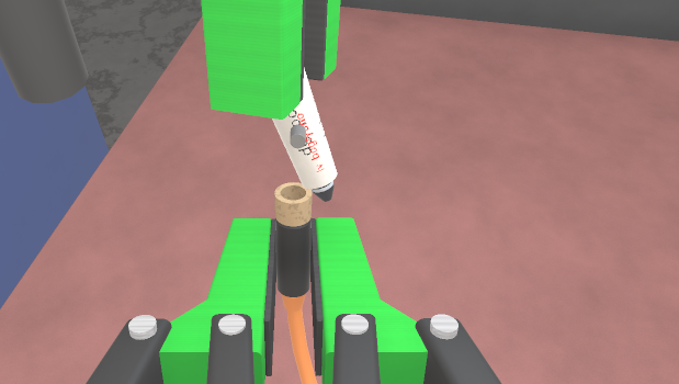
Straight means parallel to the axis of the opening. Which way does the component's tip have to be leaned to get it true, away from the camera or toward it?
Away

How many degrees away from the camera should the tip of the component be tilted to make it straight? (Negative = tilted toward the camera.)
5°

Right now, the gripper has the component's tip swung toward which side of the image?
Right

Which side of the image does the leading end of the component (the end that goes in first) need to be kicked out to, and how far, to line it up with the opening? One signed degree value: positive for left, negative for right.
20°

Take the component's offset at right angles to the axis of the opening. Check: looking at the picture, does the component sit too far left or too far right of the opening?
Too far right

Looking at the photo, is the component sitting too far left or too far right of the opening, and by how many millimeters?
Too far right, 7.5 mm

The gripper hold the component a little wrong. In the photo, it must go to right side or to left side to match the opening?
Left side

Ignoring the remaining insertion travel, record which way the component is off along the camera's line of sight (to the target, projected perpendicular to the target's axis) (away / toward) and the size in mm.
Toward, 2.8 mm

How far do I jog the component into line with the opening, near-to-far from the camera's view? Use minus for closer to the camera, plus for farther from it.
+2.8 mm

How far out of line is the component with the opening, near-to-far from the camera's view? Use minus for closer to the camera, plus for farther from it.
-2.8 mm
